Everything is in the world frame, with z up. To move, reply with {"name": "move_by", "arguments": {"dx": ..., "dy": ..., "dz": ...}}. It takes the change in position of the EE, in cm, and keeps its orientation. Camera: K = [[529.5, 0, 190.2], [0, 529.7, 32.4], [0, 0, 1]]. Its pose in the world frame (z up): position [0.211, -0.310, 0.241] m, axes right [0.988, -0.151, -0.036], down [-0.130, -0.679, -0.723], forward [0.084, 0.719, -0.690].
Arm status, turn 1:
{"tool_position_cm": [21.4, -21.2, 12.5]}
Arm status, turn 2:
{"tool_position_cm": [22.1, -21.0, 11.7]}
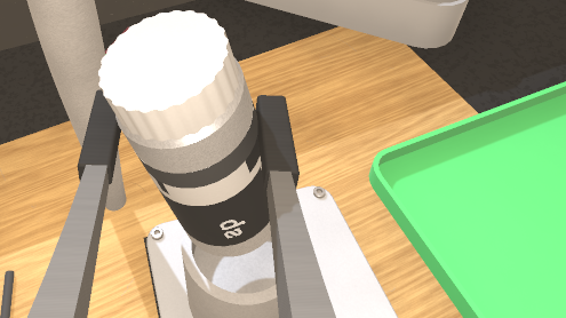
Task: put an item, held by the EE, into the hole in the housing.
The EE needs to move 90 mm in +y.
{"name": "move_by", "arguments": {"dx": 0.0, "dy": 9.0, "dz": 0.0}}
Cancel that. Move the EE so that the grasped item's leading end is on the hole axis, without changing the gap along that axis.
{"name": "move_by", "arguments": {"dx": 0.3, "dy": -0.4, "dz": 0.1}}
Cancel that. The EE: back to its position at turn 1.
{"name": "move_by", "arguments": {"dx": -0.7, "dy": -0.2, "dz": 0.8}}
